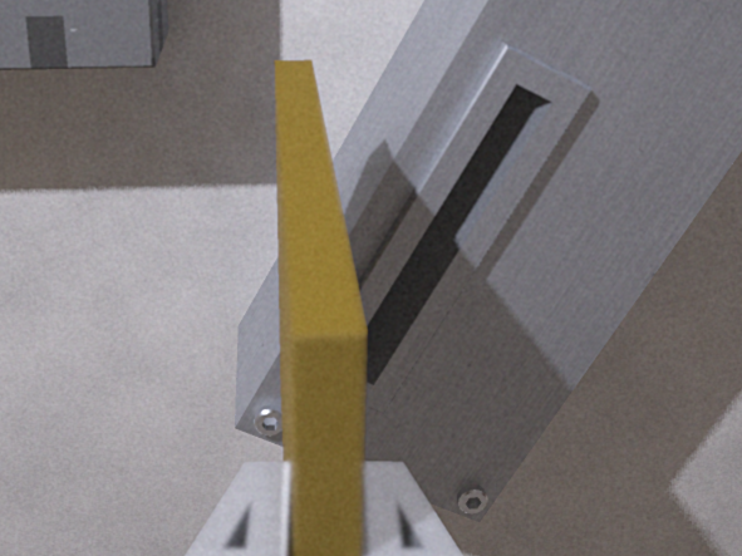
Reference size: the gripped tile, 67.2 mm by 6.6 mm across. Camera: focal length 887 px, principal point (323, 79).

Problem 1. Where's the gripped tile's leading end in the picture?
(295, 229)
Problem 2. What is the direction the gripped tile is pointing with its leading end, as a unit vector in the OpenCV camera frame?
[-0.07, -0.31, 0.95]
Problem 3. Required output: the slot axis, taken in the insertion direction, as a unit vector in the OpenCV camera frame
[-0.07, -0.31, 0.95]
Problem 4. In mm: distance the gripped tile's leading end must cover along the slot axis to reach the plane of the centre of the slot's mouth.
1.2 mm
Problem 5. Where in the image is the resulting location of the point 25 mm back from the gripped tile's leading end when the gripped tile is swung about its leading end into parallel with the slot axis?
(301, 302)
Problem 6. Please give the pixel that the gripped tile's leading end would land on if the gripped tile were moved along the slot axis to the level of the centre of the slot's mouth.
(294, 226)
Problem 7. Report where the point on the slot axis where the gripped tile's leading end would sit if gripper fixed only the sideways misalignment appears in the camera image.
(442, 245)
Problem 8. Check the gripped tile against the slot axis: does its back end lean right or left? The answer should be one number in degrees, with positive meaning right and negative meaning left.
0
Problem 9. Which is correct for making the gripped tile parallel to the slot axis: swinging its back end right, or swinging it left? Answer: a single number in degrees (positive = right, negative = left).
0
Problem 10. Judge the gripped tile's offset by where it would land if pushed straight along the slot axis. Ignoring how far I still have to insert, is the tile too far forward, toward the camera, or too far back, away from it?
It's too far forward.
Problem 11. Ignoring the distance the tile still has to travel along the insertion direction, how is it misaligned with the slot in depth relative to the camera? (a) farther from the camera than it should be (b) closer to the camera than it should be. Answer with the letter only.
b
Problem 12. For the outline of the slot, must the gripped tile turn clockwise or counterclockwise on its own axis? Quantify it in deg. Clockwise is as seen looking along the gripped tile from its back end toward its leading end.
clockwise, 28°
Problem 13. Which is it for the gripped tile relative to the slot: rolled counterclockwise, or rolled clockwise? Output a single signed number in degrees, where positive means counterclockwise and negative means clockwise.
+28
